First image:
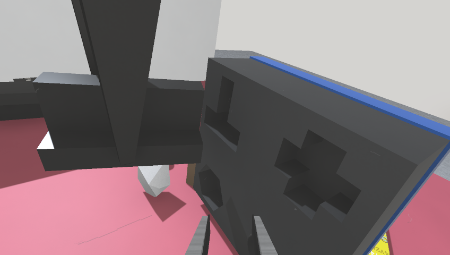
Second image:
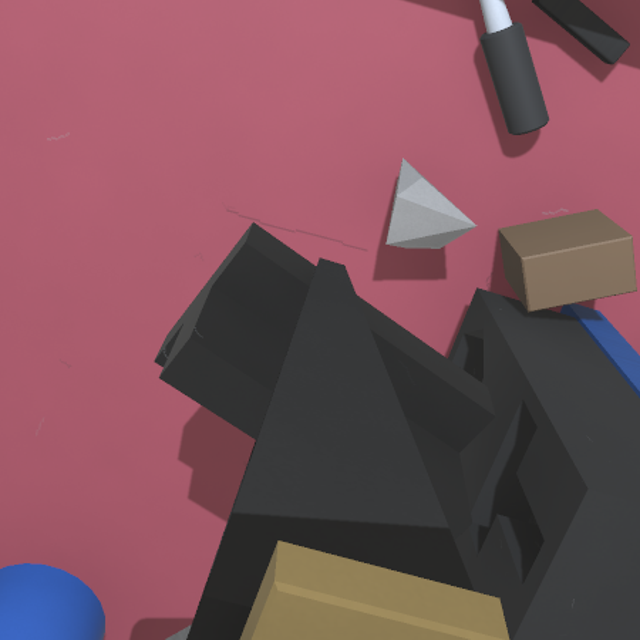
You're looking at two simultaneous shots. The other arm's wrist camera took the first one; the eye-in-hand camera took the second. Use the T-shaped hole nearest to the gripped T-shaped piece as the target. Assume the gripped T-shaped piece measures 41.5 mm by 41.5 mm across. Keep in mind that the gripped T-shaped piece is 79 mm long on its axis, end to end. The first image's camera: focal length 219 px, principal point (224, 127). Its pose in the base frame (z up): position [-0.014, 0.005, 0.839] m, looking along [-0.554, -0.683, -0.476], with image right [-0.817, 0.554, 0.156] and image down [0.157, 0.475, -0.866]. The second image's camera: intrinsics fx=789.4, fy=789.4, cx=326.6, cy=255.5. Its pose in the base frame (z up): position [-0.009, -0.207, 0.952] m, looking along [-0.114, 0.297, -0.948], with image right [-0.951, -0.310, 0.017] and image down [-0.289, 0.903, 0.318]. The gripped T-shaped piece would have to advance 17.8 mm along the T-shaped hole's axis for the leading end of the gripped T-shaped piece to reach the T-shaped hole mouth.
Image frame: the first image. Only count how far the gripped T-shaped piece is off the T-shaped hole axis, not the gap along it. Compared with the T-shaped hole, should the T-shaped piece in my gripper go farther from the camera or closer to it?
It should go closer to the camera.
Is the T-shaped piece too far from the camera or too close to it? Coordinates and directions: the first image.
Too far from the camera, by 1 mm.
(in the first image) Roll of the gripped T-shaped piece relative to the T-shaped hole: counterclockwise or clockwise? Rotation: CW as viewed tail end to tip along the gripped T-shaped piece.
clockwise
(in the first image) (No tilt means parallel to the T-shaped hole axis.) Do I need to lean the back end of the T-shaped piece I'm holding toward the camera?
Yes.
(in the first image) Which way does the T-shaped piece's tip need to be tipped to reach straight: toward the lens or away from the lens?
Away from the lens, by 17°.
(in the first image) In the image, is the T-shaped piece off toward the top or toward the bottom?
Bottom
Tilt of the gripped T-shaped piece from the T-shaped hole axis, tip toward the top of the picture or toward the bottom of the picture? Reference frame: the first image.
down
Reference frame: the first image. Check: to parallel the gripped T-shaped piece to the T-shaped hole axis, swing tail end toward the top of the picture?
no
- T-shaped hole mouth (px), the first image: (222, 109)
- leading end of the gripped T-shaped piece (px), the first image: (198, 116)
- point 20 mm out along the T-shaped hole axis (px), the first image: (196, 113)
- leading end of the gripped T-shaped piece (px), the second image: (446, 483)
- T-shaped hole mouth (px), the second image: (511, 507)
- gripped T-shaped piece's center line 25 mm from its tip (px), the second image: (370, 433)
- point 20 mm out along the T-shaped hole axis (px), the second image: (439, 487)
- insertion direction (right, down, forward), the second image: [0.95, 0.29, 0.11]
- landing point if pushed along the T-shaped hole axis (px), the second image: (509, 500)
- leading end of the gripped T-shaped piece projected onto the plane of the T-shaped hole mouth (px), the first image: (222, 112)
